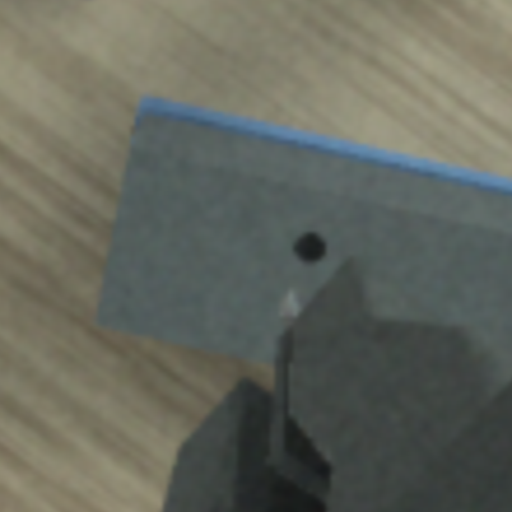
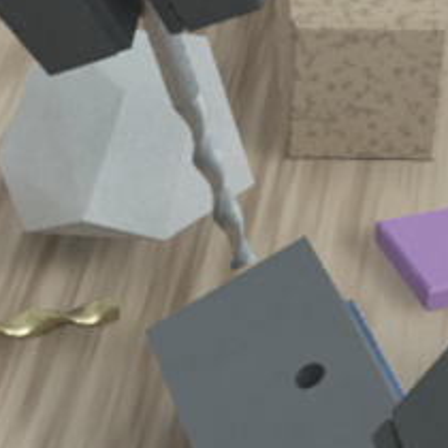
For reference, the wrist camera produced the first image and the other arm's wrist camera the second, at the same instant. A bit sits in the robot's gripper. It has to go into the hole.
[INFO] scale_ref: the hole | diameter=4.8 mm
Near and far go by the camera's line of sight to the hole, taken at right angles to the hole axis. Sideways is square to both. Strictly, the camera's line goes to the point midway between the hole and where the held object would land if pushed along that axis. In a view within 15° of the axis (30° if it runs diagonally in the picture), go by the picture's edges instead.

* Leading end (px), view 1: (291, 304)
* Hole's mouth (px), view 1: (310, 248)
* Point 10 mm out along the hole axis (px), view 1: (309, 275)
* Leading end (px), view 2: (243, 262)
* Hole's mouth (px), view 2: (309, 375)
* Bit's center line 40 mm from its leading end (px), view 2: (162, 29)
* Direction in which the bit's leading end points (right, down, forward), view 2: [0.27, 0.60, 0.75]
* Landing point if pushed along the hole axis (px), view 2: (308, 363)
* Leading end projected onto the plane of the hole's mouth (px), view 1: (294, 240)
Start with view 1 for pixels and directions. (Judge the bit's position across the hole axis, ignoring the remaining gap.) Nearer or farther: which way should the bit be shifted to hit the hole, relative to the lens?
Farther
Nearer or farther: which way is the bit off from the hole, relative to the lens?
Nearer
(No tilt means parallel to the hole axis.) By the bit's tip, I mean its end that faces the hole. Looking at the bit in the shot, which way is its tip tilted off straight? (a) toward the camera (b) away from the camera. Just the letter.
b
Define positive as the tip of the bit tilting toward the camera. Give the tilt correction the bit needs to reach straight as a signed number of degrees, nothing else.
9
